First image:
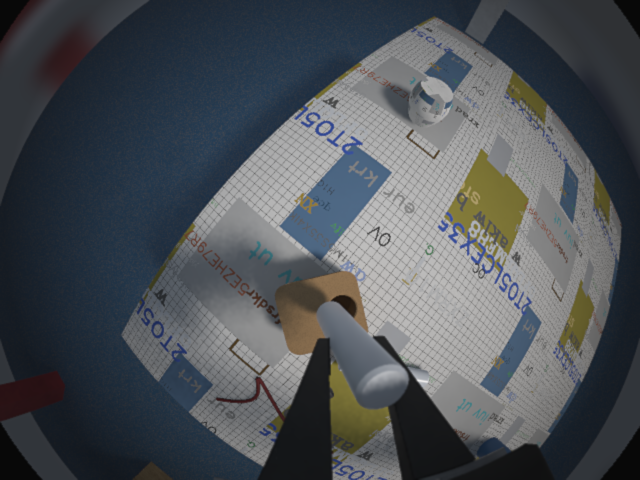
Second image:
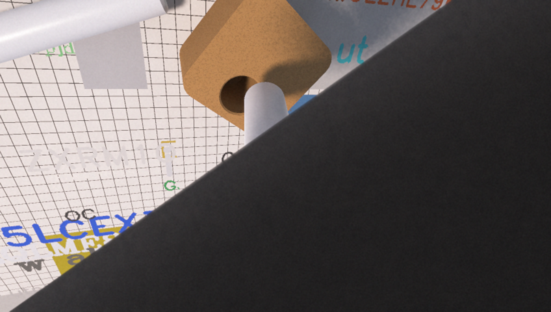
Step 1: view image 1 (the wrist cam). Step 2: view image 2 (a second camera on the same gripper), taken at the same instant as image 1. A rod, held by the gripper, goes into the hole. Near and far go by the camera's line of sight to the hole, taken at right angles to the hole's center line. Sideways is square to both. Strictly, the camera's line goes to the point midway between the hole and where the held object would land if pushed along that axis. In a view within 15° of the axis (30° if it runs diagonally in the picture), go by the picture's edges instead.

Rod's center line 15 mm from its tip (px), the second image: [265, 111]
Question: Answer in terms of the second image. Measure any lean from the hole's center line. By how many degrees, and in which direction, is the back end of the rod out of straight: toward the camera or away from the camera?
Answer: 5°, toward the camera
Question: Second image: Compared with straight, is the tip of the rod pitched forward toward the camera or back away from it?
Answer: The tip is pitched back away from the camera.
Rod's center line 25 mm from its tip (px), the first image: [336, 323]
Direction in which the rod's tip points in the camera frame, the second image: [-0.08, -0.62, 0.78]
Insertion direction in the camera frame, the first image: [0.00, 0.17, 0.99]
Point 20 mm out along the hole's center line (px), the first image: [344, 312]
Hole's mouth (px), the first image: [342, 309]
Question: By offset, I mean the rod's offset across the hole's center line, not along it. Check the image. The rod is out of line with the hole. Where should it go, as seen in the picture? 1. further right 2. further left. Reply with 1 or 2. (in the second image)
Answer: 2
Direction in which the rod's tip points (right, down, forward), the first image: [-0.16, 0.05, 0.99]
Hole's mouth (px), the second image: [241, 95]
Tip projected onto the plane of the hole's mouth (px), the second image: [255, 83]
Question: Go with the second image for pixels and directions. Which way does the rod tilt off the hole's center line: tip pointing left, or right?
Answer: Right
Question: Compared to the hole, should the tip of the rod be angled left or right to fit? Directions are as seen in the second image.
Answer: Left.
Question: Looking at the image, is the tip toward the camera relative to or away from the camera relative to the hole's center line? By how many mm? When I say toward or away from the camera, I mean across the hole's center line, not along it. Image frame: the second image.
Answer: 3.4 mm toward
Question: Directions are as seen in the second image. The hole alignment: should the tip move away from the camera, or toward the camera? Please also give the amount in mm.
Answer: 3.4 mm away
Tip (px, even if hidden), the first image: [329, 314]
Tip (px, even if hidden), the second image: [264, 99]
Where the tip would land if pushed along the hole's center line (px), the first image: [329, 310]
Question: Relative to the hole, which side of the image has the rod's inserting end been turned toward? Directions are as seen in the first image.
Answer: Left
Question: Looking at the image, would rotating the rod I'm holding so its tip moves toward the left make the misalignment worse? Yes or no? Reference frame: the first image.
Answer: Yes
